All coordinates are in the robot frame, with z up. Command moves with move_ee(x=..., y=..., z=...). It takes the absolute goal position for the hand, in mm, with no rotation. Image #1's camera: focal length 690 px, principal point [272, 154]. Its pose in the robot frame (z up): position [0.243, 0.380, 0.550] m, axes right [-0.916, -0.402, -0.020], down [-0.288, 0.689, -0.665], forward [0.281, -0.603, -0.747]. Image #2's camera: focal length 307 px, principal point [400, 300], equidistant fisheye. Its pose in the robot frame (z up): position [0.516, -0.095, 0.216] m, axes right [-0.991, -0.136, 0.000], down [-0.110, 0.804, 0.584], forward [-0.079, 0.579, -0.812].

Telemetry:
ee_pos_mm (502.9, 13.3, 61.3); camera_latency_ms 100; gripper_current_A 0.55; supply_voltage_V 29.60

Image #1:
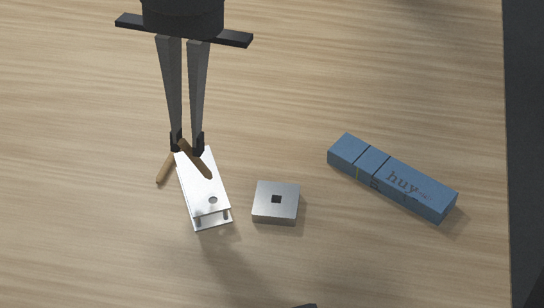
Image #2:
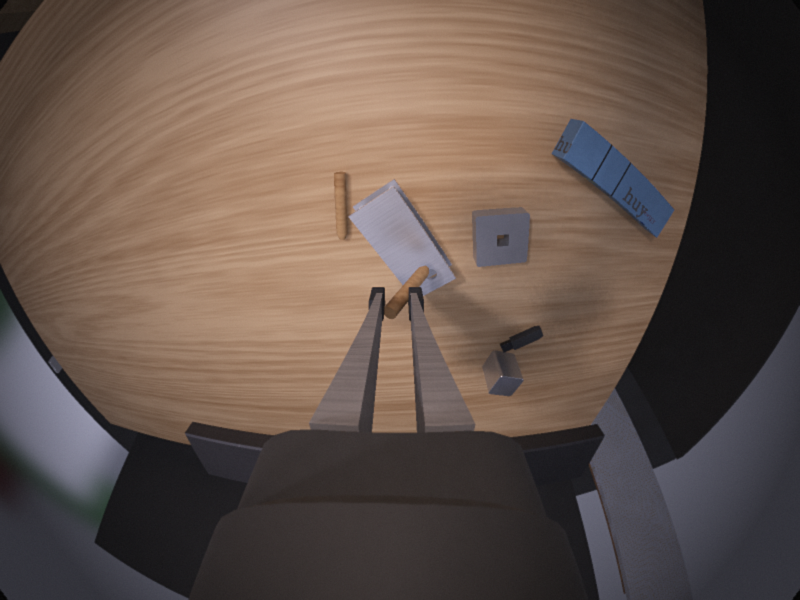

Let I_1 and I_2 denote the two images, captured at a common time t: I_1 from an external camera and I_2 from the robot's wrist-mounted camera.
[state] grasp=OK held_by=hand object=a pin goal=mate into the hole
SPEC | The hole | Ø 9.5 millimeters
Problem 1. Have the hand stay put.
move_ee(x=502.9, y=13.3, z=61.3)
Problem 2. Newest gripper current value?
0.55 A
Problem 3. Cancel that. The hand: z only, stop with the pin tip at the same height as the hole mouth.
move_ee(x=502.9, y=13.3, z=45.7)
